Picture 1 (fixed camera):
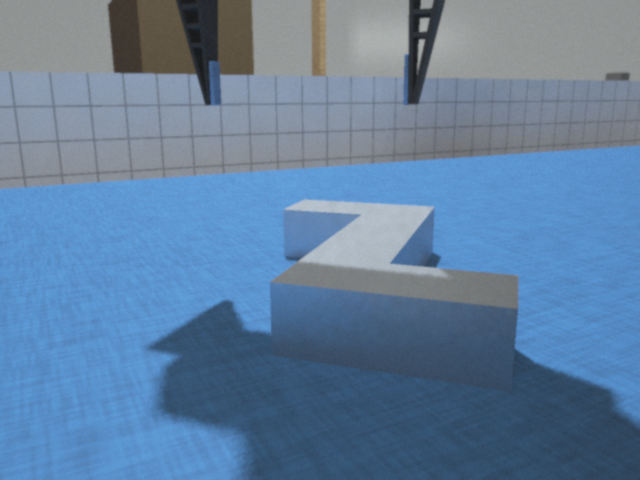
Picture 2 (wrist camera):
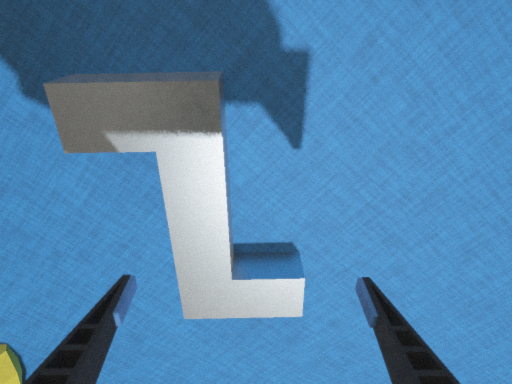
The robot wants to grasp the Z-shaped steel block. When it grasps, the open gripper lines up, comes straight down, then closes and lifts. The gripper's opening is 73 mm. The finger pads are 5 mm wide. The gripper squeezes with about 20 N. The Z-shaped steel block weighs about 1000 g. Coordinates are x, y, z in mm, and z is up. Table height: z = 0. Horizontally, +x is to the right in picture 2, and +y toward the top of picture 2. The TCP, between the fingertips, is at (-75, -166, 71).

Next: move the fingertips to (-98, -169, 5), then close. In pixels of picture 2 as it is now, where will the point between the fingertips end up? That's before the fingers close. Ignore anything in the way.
(202, 194)

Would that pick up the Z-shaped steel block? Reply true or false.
true

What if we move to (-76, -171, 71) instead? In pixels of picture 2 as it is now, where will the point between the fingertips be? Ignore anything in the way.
(242, 294)

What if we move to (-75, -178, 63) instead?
(247, 291)

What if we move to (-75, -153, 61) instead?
(247, 233)

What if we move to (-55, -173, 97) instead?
(318, 368)

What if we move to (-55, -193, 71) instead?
(300, 335)

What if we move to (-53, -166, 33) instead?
(297, 219)
